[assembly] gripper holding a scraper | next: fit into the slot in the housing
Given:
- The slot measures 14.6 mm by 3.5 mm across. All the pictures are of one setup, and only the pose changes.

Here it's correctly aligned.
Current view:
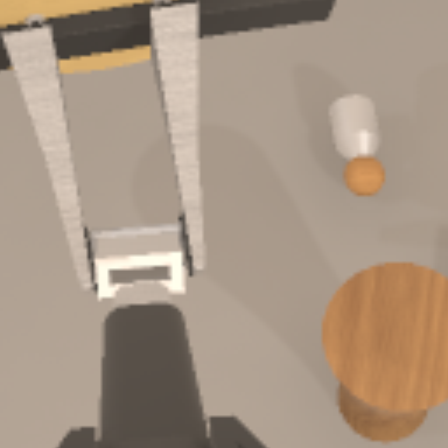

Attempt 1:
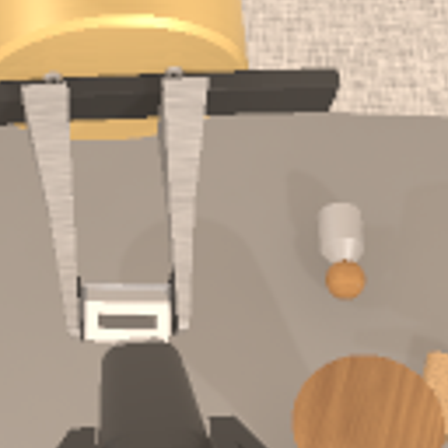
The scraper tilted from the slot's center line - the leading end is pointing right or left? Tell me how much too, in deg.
0°
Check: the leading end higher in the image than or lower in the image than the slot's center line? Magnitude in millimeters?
Lower, 1 mm

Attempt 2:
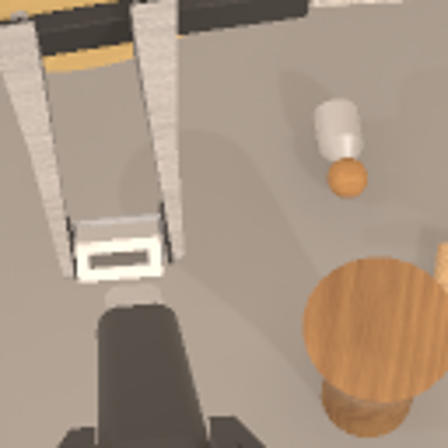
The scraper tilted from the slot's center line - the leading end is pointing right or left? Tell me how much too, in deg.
Left, 1°
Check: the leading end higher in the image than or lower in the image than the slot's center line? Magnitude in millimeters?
Lower, 3 mm

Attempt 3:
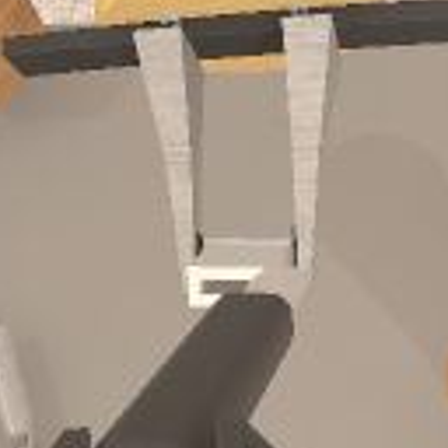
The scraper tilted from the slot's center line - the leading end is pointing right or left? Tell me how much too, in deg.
Right, 3°
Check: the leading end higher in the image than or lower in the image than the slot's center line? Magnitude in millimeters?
Higher, 7 mm

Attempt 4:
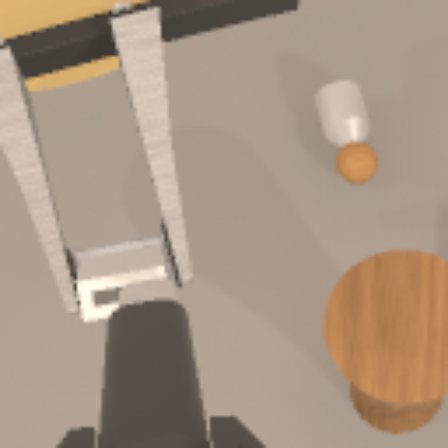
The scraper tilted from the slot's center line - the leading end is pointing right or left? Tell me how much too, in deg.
Right, 1°
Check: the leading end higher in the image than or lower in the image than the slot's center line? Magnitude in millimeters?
Higher, 3 mm

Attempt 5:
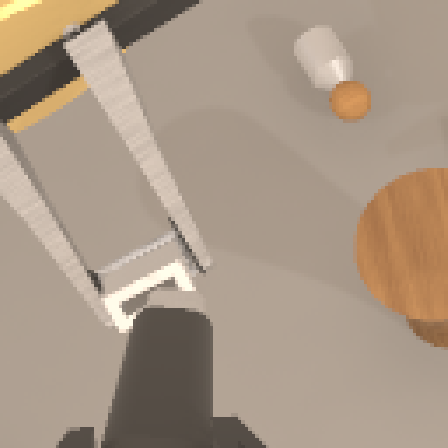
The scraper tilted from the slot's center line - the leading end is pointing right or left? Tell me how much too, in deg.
Right, 4°
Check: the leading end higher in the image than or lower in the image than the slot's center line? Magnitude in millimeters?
Higher, 4 mm
